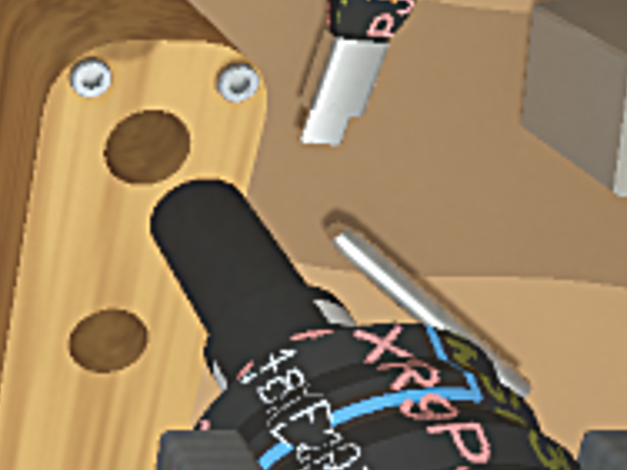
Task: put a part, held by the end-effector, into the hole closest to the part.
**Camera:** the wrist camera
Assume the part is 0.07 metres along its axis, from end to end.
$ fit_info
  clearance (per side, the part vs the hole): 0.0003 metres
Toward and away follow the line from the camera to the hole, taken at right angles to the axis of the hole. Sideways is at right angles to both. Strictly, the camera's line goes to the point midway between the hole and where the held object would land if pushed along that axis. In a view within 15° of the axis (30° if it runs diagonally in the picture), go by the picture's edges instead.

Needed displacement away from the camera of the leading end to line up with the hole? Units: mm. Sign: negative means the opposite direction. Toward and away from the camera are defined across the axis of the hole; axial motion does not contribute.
5
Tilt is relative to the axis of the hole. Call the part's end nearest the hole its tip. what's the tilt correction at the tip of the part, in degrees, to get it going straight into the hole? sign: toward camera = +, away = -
-8°
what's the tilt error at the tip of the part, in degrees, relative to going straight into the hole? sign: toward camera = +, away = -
+8°
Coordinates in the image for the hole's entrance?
[147, 148]
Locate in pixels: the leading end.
[195, 214]
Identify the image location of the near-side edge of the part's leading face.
[176, 186]
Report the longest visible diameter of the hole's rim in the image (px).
89 px
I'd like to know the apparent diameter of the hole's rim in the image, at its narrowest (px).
73 px
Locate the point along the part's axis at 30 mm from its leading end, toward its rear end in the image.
[323, 412]
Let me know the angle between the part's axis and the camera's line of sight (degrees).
46°
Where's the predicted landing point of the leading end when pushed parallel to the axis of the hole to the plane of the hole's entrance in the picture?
[130, 120]
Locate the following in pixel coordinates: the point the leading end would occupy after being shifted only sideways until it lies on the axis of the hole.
[214, 245]
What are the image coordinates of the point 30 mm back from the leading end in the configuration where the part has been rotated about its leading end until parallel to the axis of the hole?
[312, 382]
